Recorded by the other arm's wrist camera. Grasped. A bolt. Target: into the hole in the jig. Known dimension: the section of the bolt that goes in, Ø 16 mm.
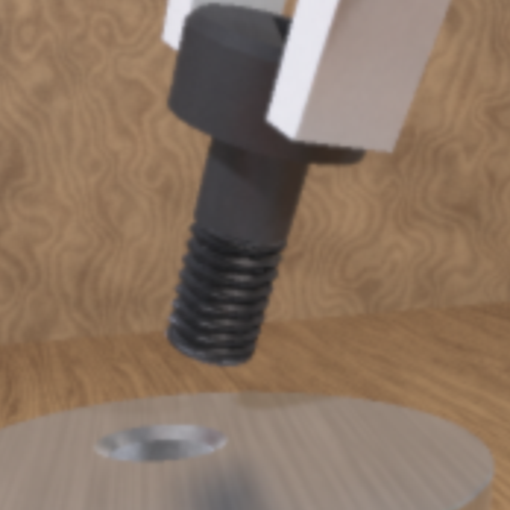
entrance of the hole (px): x=160, y=441
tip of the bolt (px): x=209, y=345
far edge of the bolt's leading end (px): x=210, y=327
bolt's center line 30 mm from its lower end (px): x=256, y=165
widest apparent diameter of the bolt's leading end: 85 px
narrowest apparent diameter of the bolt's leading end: 36 px
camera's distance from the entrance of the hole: 16.2 cm
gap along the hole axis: 11.6 mm
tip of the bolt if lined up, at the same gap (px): x=156, y=369
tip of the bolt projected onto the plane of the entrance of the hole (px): x=212, y=412
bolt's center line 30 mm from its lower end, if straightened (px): x=201, y=153

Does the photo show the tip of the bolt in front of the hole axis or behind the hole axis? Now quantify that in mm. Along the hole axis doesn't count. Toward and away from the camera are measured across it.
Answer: behind, 17.4 mm

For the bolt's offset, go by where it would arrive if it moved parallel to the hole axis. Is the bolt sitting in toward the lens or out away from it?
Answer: out

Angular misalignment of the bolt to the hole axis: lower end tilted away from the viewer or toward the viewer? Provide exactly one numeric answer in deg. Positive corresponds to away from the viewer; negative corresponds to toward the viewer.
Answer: 15

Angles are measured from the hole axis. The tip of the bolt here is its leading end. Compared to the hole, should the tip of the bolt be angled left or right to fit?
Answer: Right.

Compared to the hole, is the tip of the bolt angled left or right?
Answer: Left.
